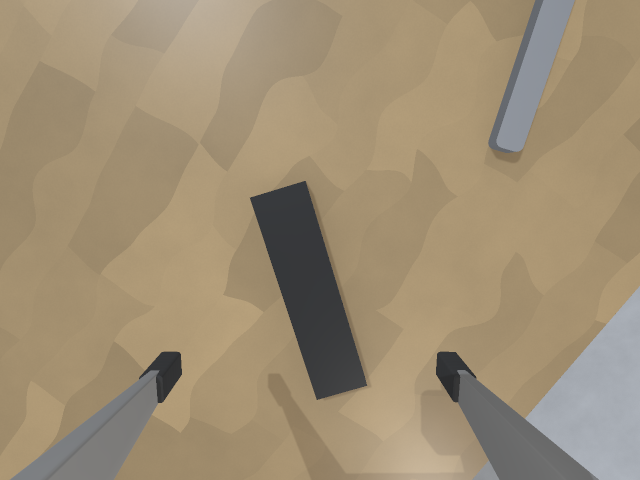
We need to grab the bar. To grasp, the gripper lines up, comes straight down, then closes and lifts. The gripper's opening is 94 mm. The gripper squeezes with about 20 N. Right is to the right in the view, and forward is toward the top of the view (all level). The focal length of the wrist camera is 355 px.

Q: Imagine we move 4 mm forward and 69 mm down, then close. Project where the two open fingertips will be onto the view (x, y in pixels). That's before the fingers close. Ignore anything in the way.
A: [227, 293] and [395, 294]

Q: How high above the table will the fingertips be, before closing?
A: 9 mm

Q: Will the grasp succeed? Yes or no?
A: Yes

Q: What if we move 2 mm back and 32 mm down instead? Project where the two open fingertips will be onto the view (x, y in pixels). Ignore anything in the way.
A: [207, 331] and [412, 331]

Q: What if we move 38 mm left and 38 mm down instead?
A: [130, 323] and [329, 323]

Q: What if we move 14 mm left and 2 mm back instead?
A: [143, 368] and [398, 368]

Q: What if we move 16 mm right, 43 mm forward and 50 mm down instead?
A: [246, 229] and [437, 231]
